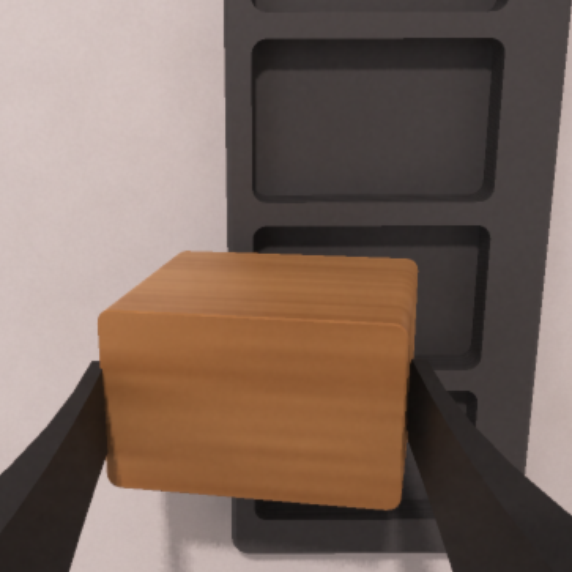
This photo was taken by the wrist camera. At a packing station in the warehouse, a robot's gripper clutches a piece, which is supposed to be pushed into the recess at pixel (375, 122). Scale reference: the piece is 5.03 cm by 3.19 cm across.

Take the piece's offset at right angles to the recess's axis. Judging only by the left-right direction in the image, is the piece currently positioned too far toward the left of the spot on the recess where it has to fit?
Yes

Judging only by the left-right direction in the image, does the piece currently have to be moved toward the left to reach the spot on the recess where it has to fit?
No

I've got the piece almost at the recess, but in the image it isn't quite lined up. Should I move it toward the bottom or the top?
top

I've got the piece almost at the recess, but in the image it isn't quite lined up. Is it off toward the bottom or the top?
bottom

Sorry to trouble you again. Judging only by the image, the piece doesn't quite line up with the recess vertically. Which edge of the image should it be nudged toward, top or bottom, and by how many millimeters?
Top, 41.1 mm

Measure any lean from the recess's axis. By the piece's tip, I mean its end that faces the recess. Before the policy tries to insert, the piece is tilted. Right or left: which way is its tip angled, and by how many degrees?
Right, 11 degrees

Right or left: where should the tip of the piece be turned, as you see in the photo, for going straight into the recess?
left

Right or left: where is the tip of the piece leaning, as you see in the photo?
right
